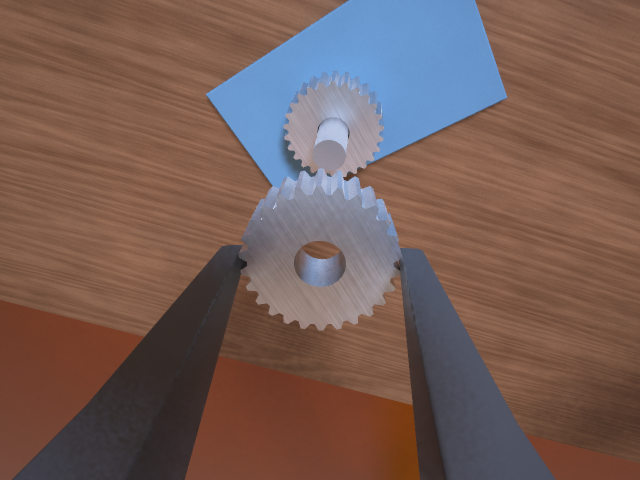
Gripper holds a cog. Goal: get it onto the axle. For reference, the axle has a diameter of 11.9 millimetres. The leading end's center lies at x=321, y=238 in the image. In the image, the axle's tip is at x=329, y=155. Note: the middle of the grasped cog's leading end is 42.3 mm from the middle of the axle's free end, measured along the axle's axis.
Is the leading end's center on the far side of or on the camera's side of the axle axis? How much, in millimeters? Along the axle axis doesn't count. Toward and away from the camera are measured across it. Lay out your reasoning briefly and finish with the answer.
Leading end at x=321, y=238, axle at x=329, y=155
Gap along the axis ≈ 42.3 mm
Pushed straight on, it lands at x=332, y=168
Its miss has a component of 12.2 px away from the camera
Scale that way ≈ 2.55 px/mm
Offset = 12.2 / 2.55 = 4.8 mm
Answer: far side, 4.8 mm
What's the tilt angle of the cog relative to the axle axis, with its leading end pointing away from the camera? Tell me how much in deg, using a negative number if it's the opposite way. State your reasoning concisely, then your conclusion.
If it were straight, the cog would be seen about 37° from end-on
It's seen about 25° from end-on
Its rear end leans 37 - 25 = 12° towards the camera, so its leading end points away from the camera
Answer: 12
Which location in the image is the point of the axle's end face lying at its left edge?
x=312, y=152
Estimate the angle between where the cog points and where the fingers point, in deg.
12°
